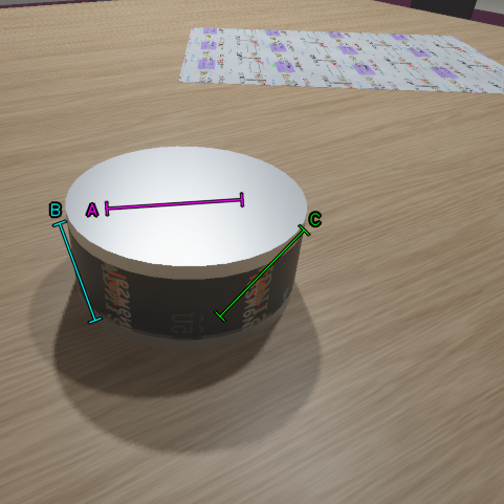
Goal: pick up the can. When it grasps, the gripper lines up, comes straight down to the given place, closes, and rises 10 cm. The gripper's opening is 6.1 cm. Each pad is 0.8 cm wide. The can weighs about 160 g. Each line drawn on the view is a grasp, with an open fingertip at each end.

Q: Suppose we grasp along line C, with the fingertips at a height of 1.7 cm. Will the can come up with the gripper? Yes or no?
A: No
